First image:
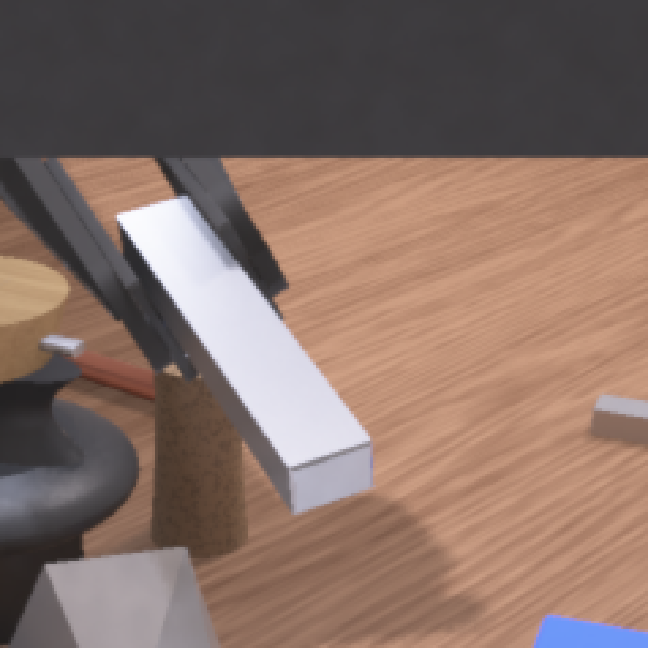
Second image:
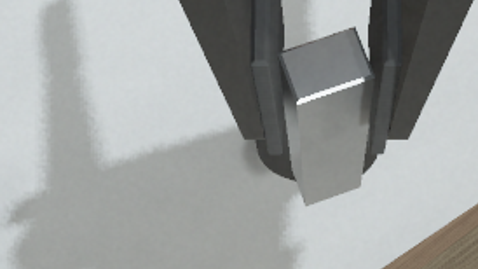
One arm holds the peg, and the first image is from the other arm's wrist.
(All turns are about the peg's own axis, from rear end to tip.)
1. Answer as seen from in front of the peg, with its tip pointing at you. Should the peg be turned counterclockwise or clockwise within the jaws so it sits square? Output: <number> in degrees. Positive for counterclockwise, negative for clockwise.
20
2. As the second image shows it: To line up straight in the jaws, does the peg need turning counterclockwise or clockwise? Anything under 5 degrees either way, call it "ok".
clockwise
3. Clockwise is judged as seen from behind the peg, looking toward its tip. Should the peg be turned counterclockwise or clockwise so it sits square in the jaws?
clockwise
